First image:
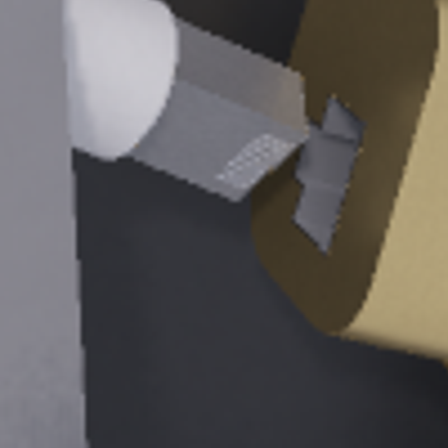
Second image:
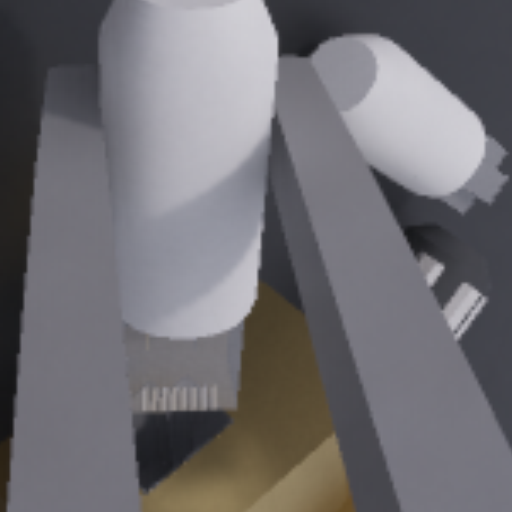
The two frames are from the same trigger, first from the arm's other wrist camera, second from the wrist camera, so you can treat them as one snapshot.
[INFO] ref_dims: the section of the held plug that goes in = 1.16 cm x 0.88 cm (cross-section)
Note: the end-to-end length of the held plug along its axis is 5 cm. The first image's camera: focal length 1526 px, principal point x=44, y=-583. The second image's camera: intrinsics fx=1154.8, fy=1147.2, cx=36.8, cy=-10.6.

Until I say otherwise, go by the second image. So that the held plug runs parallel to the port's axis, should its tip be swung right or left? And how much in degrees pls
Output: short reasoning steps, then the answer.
Tip at x=174, y=385
30 mm back along its center line: x=182, y=169
If it were straight, that would be at x=152, y=190
The difference has a component of 33.0 px right
At about 11.44 px/mm, that's 33.0 / 11.44 = 2.9 mm
Its rear end leans asin(2.9 / 30) = 6° that way, so its tip points left
Answer: Right, 6°
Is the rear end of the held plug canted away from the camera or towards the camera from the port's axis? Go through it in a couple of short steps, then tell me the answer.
If it were straight, the held plug would be seen about 33° from end-on
It's seen about 38° from end-on
Its rear end leans 38 - 33 = 5° away from the camera, so its tip points towards the camera
Answer: Away
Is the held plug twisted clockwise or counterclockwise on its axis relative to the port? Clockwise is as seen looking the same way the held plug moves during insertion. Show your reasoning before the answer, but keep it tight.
Across its tip, its midline runs from x=118, y=387 to x=231, y=383
Matched to the port, that would run from x=131, y=415 to x=216, y=356
So it's rolled about 36° clockwise
Answer: Clockwise
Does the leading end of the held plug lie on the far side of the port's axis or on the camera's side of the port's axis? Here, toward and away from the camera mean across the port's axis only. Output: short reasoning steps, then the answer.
The second image: tip at x=174, y=385, port at x=167, y=432
The first image: tip at x=270, y=138, port at x=329, y=173
Let g be the gap along the axis, d the offset away from the second image's camera, and s the offset to the right in the second image
s ≈ 1.4 mm
In the second image it looks 4.5 mm out along the axis: 0.51 g + 0.86 d - 0.01 s = 4.5
In the first image it looks 5.8 mm out along the axis: 0.85 g + 0.32 d - 0.41 s = 5.8
Solving: g = 7.1 mm, d = 1.0 mm
Answer: Far side
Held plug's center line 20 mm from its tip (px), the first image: x=91, y=61
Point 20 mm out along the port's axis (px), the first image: x=144, y=124
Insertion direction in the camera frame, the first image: [0.90, 0.35, 0.25]
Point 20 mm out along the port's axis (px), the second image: x=152, y=319
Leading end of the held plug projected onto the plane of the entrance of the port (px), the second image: x=179, y=422
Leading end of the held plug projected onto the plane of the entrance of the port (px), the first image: x=334, y=155
